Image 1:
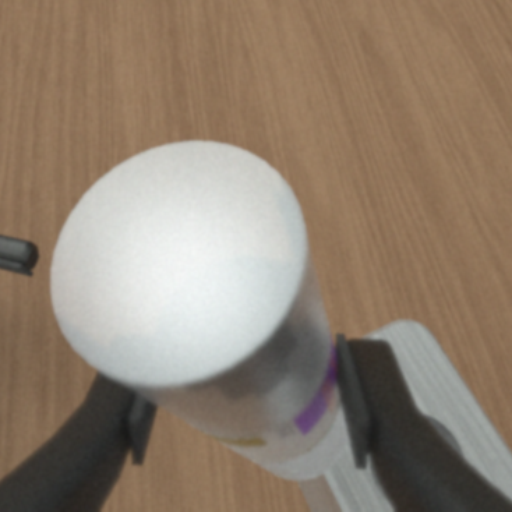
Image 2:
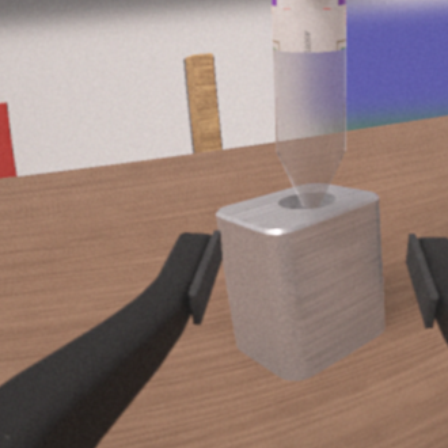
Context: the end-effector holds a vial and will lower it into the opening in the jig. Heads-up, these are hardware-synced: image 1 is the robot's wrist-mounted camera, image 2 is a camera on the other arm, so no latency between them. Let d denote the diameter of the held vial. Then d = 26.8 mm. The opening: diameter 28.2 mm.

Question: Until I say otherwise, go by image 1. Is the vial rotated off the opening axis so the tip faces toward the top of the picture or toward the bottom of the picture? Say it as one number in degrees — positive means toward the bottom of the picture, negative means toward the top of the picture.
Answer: -1
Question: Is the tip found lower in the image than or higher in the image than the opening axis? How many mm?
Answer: higher, 6.3 mm
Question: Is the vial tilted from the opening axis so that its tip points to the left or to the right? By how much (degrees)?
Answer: right, 11 degrees
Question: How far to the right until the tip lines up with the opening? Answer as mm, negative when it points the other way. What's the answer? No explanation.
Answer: 32.6
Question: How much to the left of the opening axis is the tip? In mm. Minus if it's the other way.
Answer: 32.6
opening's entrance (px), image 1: (417, 462)
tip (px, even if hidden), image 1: (306, 435)
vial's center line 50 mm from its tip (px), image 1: (282, 400)
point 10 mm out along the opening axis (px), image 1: (426, 458)
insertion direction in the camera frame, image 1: [-0.01, 0.55, 0.84]
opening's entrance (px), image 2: (307, 200)
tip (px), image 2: (311, 205)
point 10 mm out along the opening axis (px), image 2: (305, 180)
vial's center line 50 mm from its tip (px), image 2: (309, 83)
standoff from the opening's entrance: 7.0 mm
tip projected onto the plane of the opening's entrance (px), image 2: (313, 221)
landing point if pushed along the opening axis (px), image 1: (304, 439)
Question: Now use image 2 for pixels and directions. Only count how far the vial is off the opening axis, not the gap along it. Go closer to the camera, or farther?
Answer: Farther.
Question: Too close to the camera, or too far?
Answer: Too close.
